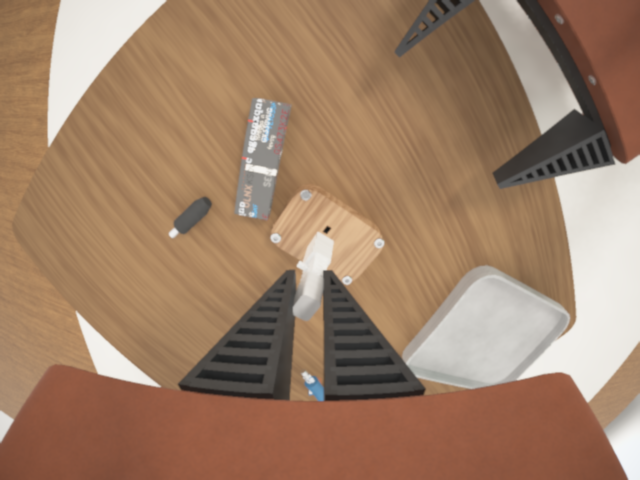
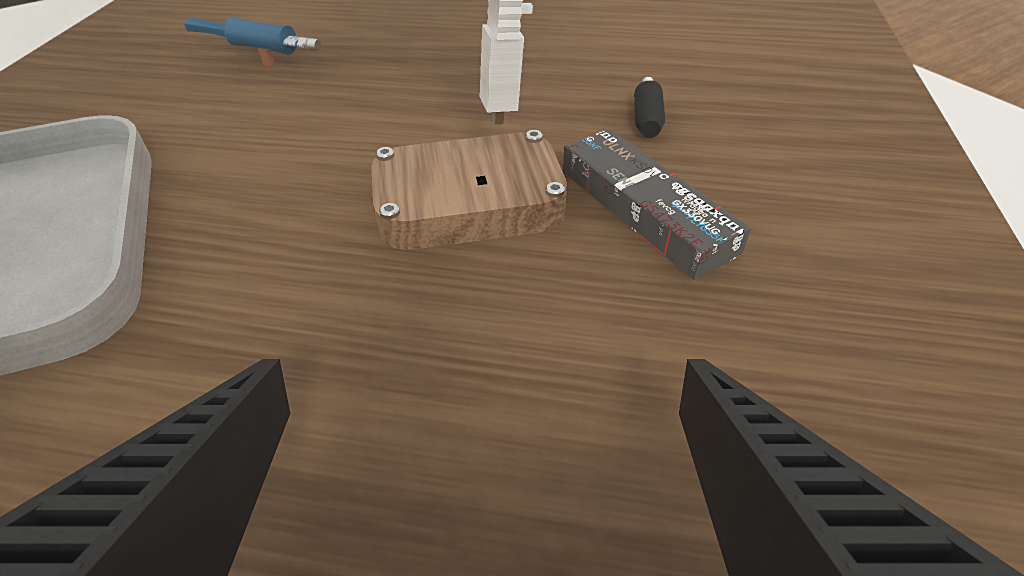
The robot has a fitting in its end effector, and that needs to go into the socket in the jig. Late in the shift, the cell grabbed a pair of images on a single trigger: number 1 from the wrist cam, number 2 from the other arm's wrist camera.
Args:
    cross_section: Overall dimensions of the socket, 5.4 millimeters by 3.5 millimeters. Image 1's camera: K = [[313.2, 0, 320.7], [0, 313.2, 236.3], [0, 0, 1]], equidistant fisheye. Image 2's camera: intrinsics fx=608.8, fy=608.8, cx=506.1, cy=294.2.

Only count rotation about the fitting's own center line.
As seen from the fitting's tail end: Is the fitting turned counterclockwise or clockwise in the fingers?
Clockwise
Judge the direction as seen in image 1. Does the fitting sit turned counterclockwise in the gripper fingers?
No
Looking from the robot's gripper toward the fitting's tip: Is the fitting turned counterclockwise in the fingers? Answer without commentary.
No
